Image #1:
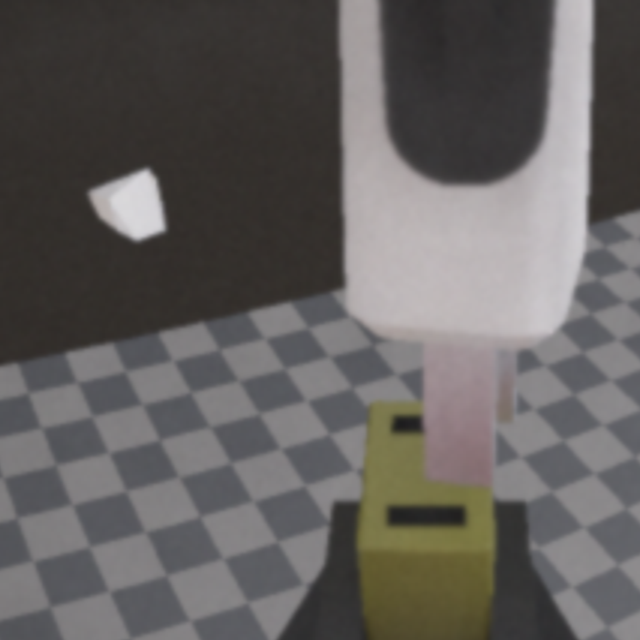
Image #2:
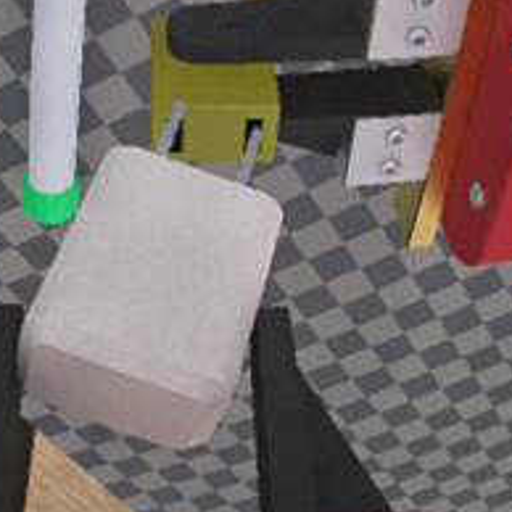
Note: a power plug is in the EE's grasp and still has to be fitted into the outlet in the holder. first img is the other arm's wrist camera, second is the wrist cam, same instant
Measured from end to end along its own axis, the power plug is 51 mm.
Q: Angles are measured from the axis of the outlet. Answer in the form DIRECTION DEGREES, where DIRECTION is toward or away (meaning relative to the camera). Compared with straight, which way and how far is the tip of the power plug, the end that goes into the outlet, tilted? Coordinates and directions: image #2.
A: away 2

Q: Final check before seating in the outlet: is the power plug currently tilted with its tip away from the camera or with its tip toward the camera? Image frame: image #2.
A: It is tilted with its tip 2° away from the camera.

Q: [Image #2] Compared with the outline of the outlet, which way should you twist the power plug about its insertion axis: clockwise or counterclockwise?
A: Twist it counterclockwise.

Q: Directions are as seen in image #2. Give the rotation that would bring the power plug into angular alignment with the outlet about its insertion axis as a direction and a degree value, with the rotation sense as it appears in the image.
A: anticlockwise 12 deg

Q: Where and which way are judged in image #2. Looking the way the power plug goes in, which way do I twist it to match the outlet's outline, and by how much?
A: Counterclockwise, 12°

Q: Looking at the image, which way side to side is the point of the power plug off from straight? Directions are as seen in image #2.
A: Right

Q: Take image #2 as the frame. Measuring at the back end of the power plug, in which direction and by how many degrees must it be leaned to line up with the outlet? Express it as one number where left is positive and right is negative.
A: -16°

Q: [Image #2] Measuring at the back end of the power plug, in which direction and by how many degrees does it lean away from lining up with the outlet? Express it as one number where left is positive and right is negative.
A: +16°

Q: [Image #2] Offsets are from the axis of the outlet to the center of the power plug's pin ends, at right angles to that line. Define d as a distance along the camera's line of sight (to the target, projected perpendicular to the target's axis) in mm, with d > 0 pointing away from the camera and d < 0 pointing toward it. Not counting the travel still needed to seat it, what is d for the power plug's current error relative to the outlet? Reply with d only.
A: -4.5

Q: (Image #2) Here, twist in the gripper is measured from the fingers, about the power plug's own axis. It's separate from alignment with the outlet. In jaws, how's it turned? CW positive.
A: +12°

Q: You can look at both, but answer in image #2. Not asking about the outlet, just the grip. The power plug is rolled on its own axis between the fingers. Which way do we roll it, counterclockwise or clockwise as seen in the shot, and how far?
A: Counterclockwise, 12°

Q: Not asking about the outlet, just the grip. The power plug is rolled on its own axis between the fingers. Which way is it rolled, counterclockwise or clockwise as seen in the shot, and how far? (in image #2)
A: Clockwise, 12°
